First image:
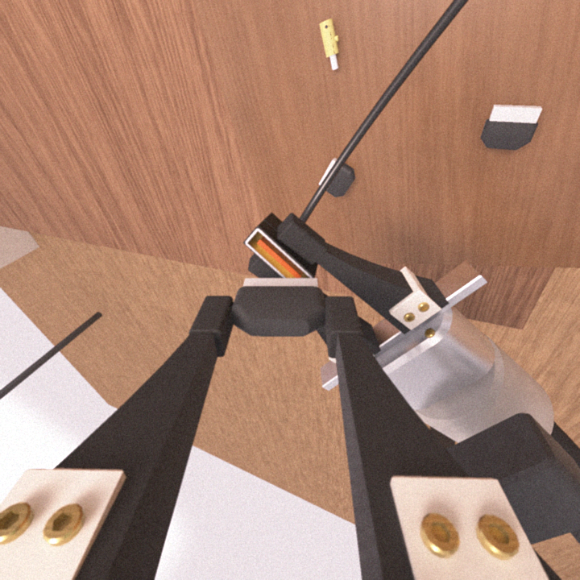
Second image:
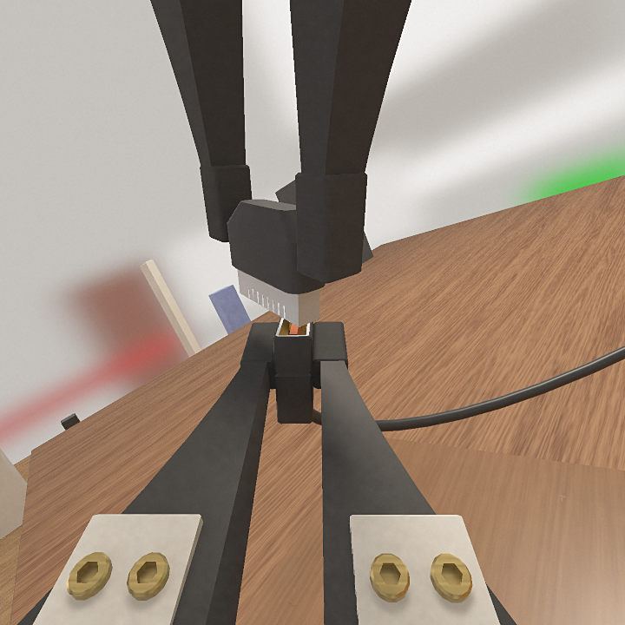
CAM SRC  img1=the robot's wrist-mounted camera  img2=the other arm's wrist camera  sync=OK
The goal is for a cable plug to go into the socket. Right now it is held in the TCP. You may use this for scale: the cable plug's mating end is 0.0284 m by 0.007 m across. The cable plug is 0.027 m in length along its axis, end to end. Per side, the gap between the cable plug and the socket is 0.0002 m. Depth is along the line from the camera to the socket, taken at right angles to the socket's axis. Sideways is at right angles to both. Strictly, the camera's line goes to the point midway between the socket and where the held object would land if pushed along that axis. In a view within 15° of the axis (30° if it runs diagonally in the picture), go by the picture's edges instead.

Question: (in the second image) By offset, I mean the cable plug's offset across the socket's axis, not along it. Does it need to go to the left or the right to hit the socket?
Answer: right
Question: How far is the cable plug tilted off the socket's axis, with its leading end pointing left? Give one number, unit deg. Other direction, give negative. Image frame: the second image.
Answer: 0
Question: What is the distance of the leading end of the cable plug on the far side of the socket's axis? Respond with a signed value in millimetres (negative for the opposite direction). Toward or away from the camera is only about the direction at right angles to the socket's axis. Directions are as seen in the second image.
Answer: -6.4
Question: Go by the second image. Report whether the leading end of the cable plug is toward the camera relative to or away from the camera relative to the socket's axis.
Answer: Toward
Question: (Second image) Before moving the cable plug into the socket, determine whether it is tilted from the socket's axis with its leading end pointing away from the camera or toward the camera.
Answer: Away
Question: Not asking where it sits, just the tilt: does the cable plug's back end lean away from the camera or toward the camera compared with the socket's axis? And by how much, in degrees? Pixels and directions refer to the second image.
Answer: Toward, 10°
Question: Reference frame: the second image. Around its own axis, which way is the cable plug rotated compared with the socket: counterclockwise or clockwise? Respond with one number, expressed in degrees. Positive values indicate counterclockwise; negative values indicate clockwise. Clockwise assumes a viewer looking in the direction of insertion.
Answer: 42
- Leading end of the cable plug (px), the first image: (281, 285)
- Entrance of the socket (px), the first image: (279, 260)
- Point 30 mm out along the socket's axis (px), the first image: (260, 293)
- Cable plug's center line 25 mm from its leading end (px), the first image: (277, 324)
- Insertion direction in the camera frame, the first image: [0.17, -0.43, 0.89]
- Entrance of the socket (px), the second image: (295, 318)
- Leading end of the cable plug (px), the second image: (276, 305)
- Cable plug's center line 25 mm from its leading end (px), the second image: (271, 212)
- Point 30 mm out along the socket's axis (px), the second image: (292, 215)
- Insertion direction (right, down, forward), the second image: [0.02, 0.96, 0.28]
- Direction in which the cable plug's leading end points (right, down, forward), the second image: [0.00, 0.90, 0.44]
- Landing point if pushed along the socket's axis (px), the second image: (277, 326)
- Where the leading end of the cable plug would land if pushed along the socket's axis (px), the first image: (284, 279)
